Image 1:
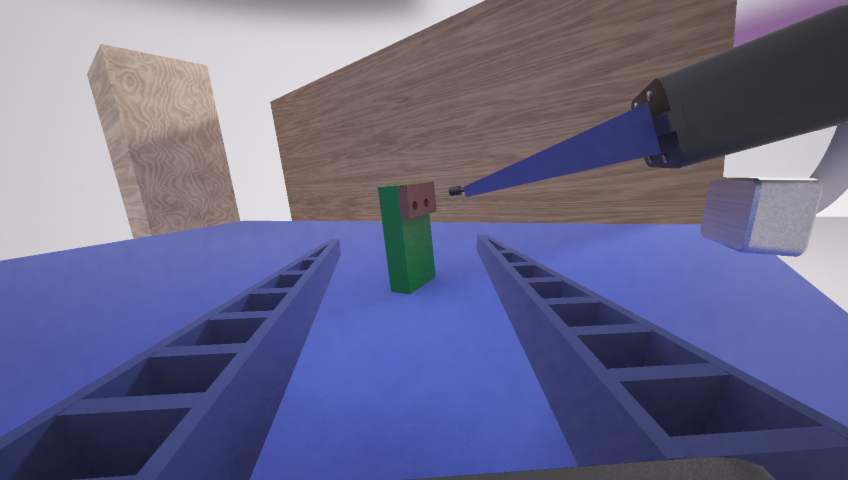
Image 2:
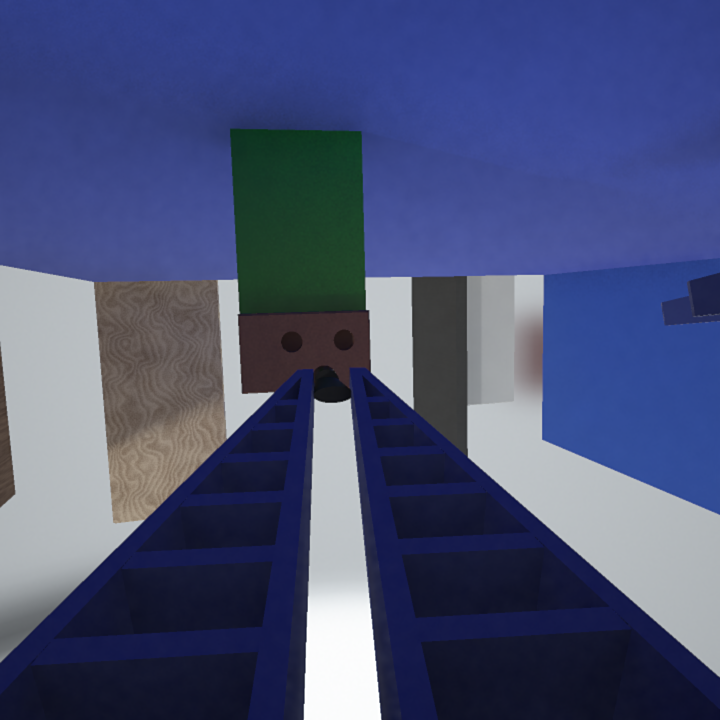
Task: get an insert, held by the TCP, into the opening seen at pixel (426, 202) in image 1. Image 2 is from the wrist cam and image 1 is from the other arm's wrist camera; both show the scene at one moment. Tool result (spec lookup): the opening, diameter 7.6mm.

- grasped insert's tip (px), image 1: (450, 191)
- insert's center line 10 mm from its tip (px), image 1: (462, 190)
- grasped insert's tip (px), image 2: (324, 376)
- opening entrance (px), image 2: (291, 342)
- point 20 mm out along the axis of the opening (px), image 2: (292, 346)
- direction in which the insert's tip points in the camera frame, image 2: [-0.16, -0.15, 0.98]
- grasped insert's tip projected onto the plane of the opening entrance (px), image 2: (317, 365)
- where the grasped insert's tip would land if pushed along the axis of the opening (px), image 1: (419, 193)
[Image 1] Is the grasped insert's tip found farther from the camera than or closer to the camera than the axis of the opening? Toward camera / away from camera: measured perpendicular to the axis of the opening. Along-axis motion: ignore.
closer
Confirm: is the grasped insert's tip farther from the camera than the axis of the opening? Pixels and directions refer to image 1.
no
